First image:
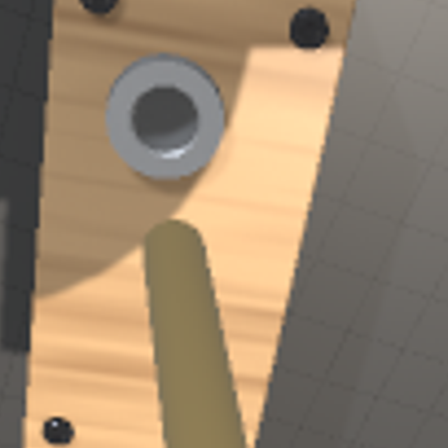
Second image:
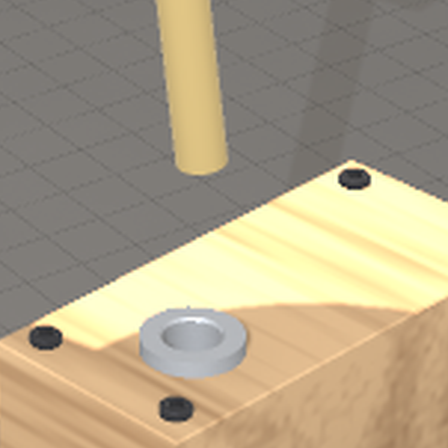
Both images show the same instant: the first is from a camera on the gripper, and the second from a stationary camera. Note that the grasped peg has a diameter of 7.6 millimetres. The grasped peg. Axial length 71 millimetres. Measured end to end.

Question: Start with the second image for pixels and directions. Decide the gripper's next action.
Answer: Swing the grasped peg's rear end 5° right, pivoting on its leading end. Shift the grasped peg 1.7 mm left and 4.0 mm to the near side. Then slide it straight in.
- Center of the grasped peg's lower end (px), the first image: [173, 250]
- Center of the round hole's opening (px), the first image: [165, 121]
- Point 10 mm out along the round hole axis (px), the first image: [165, 153]
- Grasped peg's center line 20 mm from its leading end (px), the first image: [186, 329]
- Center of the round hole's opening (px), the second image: [192, 334]
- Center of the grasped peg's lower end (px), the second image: [201, 161]
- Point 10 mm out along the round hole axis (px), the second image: [191, 277]
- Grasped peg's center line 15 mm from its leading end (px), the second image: [191, 73]
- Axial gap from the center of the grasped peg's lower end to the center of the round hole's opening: 27.6 mm
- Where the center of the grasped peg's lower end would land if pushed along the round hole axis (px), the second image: [203, 319]
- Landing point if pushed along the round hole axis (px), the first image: [173, 153]

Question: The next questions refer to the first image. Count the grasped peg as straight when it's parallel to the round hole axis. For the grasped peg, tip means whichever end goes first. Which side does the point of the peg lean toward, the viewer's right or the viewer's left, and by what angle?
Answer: The viewer's left, 4°

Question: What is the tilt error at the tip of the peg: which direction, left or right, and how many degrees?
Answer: Left, 4°
